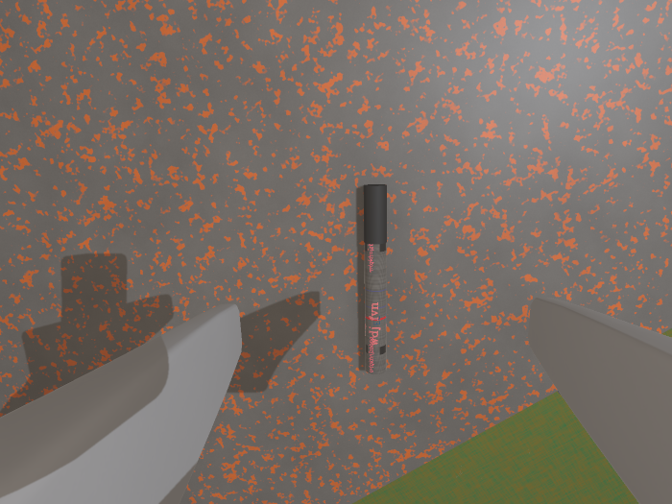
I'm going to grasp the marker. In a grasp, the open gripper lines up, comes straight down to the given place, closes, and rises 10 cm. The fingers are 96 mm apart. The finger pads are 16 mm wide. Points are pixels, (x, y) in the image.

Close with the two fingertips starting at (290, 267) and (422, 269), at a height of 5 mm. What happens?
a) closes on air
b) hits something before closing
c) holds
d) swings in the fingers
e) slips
c
